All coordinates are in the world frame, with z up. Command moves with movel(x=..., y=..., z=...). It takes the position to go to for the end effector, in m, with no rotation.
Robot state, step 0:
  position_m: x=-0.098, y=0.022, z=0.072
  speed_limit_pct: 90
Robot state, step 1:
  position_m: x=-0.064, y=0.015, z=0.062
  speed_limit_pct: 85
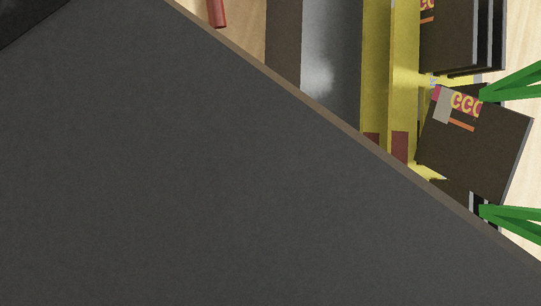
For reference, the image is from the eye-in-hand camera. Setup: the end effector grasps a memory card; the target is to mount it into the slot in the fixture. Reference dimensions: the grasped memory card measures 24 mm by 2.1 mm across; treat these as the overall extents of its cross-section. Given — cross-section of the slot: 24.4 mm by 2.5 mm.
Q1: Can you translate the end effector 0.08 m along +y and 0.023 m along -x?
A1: movel(x=-0.087, y=0.095, z=0.062)
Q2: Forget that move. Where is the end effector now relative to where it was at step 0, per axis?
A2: x=0.034, y=-0.007, z=-0.010
